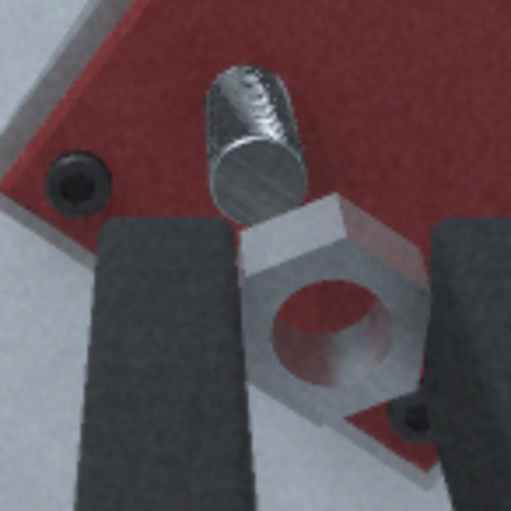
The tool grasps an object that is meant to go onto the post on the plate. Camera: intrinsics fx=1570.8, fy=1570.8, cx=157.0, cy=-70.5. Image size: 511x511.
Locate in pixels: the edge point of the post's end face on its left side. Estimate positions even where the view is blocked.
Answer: (211, 191)

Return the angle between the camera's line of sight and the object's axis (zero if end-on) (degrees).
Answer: 30.1°

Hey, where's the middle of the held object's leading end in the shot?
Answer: (322, 283)

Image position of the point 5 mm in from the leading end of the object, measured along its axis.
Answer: (329, 319)

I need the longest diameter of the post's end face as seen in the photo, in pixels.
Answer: 97 px

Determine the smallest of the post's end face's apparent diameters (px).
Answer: 90 px

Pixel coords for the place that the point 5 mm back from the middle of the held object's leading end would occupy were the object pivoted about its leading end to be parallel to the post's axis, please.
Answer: (329, 315)

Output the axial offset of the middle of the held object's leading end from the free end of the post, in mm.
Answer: 11.1 mm

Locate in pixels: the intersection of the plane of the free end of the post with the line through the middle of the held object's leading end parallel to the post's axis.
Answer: (309, 220)

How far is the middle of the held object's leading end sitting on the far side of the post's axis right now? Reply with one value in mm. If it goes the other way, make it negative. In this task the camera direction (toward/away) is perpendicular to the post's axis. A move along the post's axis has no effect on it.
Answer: 3.8

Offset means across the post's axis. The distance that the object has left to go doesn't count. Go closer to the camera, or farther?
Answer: Closer.

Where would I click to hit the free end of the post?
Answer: (258, 183)
